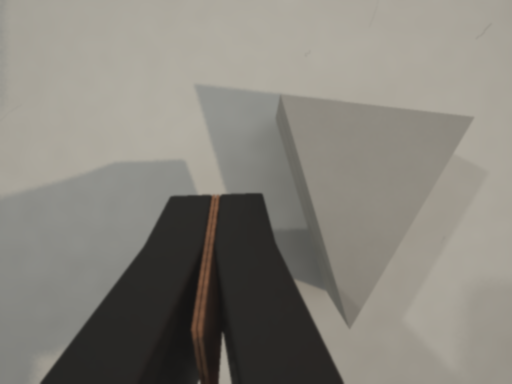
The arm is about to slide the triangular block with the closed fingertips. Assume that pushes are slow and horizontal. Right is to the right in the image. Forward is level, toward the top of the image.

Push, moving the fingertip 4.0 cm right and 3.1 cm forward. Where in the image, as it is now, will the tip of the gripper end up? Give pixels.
(394, 101)

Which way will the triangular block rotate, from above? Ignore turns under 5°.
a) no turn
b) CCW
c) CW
c

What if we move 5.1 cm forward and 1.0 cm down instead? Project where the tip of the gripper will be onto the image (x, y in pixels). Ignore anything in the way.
(223, 32)

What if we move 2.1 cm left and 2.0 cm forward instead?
(129, 151)

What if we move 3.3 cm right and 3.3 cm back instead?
(365, 379)

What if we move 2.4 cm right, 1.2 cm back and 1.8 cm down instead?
(314, 275)

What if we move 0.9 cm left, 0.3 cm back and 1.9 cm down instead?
(192, 239)
